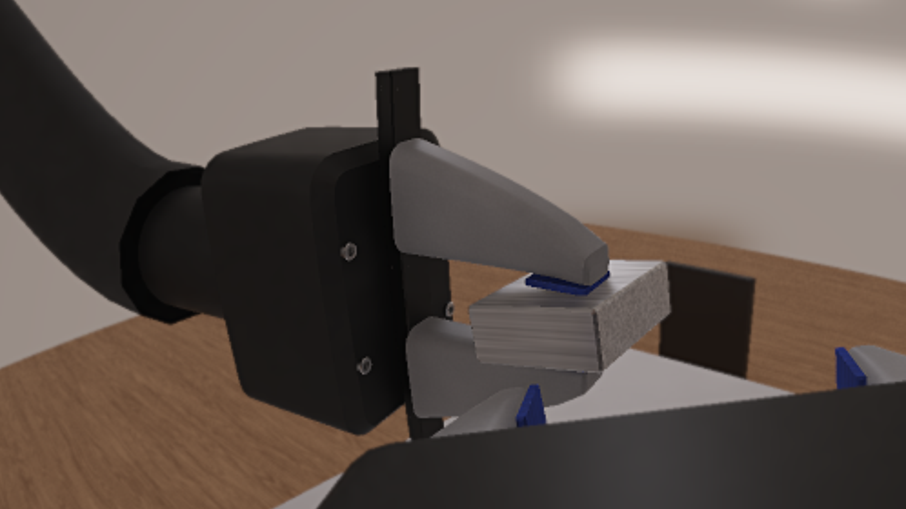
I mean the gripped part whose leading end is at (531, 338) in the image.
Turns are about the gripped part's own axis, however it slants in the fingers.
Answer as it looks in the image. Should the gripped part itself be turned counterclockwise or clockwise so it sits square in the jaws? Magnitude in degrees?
10 degrees clockwise
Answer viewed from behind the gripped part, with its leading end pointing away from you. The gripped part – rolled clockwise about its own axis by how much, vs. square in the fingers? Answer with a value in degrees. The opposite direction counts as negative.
10
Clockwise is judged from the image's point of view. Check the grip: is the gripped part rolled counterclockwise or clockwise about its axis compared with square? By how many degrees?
10 degrees counterclockwise
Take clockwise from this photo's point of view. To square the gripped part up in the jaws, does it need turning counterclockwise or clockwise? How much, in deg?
10 degrees clockwise
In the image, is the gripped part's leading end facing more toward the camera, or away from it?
Toward
